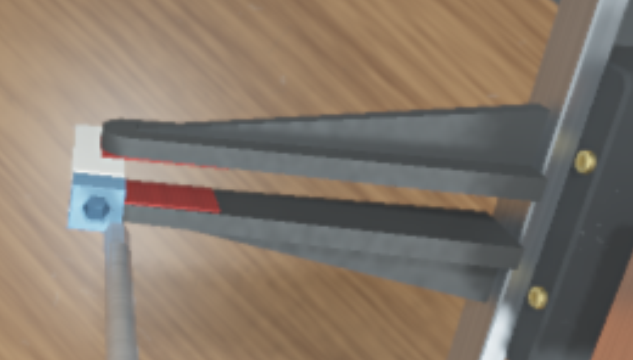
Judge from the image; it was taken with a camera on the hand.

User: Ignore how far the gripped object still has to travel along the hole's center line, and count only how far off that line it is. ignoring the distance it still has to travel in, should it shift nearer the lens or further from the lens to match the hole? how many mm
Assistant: nearer the lens, 3 mm
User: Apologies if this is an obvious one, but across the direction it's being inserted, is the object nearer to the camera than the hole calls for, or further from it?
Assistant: further
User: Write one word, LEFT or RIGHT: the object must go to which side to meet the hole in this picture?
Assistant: LEFT
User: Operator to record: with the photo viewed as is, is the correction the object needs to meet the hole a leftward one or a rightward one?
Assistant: Leftward
